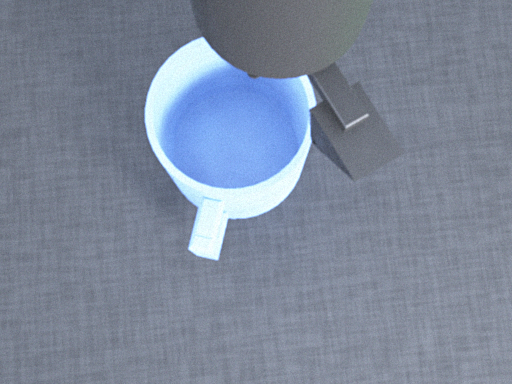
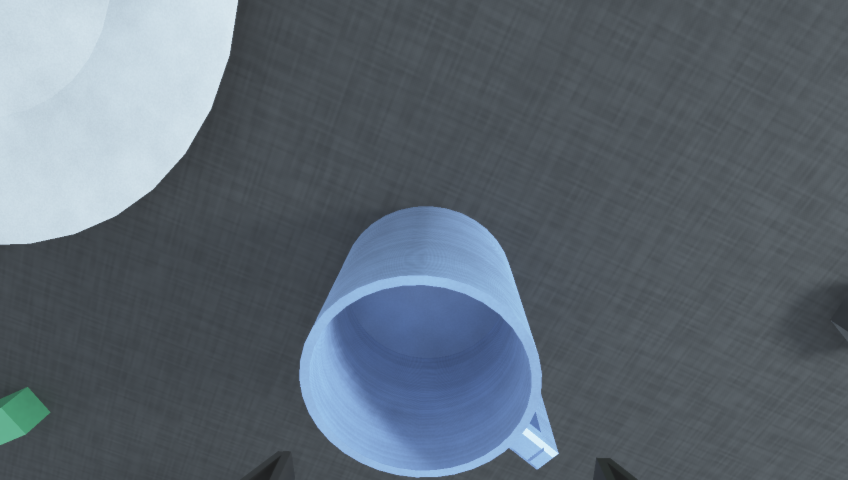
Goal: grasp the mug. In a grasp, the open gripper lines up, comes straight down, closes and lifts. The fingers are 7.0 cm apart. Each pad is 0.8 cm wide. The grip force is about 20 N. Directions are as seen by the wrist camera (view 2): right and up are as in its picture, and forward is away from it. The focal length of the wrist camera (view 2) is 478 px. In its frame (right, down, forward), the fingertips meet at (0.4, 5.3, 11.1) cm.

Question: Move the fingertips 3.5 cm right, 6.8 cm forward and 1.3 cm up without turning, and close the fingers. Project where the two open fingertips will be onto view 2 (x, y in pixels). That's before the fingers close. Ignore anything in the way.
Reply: (435, 344) and (623, 347)

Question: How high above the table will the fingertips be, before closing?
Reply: 6.4 cm

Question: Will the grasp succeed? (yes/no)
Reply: yes
